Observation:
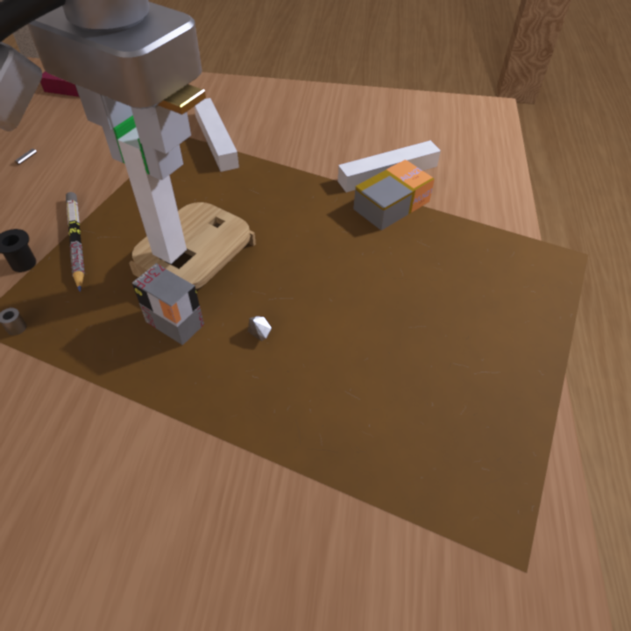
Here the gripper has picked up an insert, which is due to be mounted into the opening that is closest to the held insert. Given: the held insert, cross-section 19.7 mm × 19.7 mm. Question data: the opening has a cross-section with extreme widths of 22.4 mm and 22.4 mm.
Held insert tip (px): (169, 251)
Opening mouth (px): (178, 255)
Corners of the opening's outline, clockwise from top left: (158, 258), (176, 243), (196, 253), (179, 269)
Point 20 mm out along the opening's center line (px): (173, 238)
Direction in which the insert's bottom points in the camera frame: [-0.02, 0.63, 0.78]
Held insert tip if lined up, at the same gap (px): (176, 248)
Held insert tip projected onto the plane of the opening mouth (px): (171, 259)
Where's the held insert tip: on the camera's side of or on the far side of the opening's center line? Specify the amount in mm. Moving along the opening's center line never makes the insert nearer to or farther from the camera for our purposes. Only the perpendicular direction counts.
1.9 mm to the camera's side
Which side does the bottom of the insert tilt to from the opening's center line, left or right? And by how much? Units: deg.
0 deg
